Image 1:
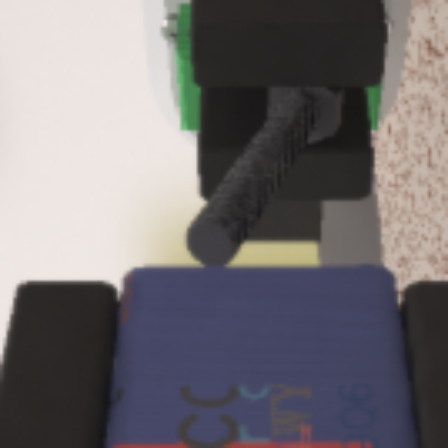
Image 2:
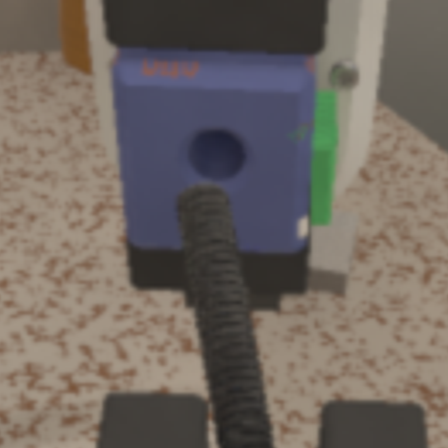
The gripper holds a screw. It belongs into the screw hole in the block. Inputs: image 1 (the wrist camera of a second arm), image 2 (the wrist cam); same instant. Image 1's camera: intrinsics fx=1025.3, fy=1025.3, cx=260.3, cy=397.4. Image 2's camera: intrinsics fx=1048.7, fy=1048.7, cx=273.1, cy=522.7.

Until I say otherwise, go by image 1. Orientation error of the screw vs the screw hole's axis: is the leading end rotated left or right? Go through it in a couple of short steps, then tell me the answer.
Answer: Leading end at (209, 245)
30 mm back along its center line: (288, 129)
If it were straight, that would be at (214, 79)
The difference has a component of 75.1 px right
At about 7.84 px/mm, that's 75.1 / 7.84 = 9.6 mm
Its tail end leans asin(9.6 / 30) = 19° that way, so its leading end points left
=> Left
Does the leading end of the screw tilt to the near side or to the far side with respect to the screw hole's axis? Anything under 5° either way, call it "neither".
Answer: Near side
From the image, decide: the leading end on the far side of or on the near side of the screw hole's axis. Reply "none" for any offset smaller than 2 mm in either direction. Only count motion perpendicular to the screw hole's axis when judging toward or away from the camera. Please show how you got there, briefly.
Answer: Image 1: leading end at (209, 245), screw hole at (243, 336)
Image 2: leading end at (201, 198), screw hole at (216, 161)
Let g be the gap along the axis, d the offset away from image 1's camera, and s the offset to the right in image 1
s ≈ -3.6 mm
In image 1 it looks 9.8 mm out along the axis: 0.75 g - 0.66 d - 0.02 s = 9.8
In image 2 it looks -1.2 mm across the axis (right is positive): 0.99 d + 0.13 s = -1.2
Solving: g = 12.3 mm, d = -0.7 mm
=> none
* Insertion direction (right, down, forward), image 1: [0.01, 0.79, -0.62]
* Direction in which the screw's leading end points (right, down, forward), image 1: [-0.30, 0.61, -0.74]
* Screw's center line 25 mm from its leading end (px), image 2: (239, 407)
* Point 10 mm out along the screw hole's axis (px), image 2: (211, 213)
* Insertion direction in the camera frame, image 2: [0.02, -0.79, 0.61]
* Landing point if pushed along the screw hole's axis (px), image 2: (208, 133)
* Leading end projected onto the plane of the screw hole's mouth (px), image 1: (207, 331)
